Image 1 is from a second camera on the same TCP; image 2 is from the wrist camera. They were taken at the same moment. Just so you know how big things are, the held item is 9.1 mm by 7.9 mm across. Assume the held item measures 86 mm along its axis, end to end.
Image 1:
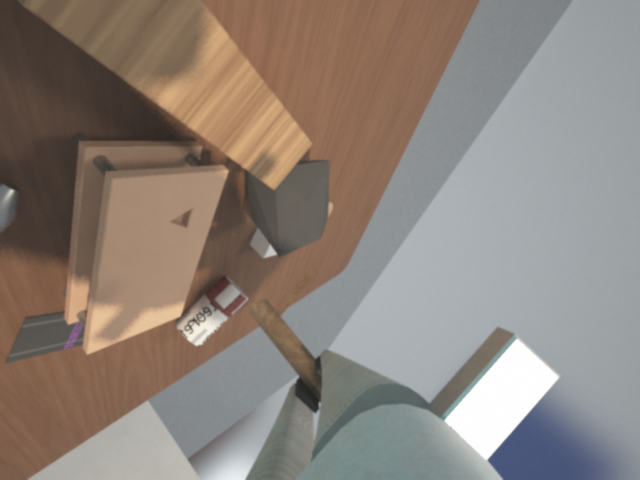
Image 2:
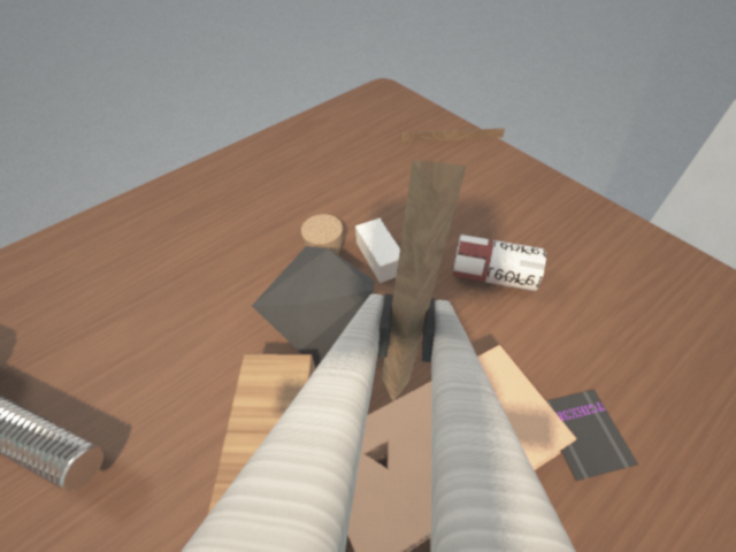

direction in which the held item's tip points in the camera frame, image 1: [-0.65, -0.67, 0.36]
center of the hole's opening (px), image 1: (183, 220)

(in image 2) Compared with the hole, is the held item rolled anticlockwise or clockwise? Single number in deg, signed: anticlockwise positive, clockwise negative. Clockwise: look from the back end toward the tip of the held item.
-35.3

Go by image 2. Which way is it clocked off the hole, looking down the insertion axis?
Clockwise
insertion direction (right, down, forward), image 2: [0.03, 0.61, 0.79]
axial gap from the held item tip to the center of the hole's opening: 48 mm
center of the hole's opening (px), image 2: (380, 454)
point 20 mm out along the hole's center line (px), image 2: (380, 439)
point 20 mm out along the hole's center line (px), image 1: (210, 249)

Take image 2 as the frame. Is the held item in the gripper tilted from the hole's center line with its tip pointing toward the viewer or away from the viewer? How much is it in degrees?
0.3° toward

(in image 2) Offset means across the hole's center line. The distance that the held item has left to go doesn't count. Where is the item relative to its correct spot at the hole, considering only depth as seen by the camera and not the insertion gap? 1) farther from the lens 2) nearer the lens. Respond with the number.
1
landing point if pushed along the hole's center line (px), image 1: (188, 232)
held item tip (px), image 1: (255, 305)
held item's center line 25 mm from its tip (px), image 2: (402, 350)
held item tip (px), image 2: (394, 386)
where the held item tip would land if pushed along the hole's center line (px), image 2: (392, 433)
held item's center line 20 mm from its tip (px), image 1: (285, 343)

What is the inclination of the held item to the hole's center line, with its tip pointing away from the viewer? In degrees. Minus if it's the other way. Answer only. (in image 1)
-1.3

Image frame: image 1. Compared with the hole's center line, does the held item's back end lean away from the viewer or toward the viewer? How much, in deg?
1.3° away

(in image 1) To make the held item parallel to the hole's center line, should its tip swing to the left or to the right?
left

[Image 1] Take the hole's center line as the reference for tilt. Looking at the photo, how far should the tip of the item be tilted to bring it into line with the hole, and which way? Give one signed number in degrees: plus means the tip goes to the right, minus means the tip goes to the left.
-3.4°
